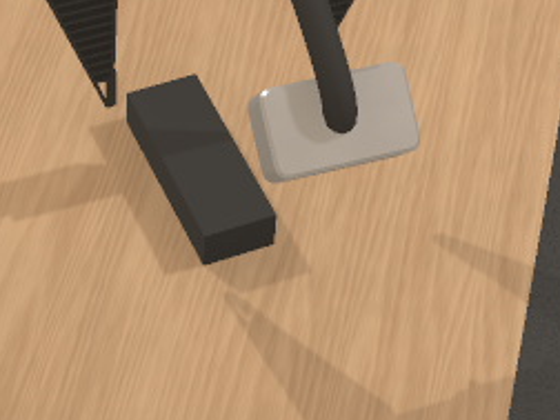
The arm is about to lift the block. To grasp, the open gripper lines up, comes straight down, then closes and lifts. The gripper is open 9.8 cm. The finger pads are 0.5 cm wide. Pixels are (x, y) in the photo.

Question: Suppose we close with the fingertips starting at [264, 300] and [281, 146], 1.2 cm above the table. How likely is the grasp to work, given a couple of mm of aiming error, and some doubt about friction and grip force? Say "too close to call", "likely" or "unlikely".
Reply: unlikely
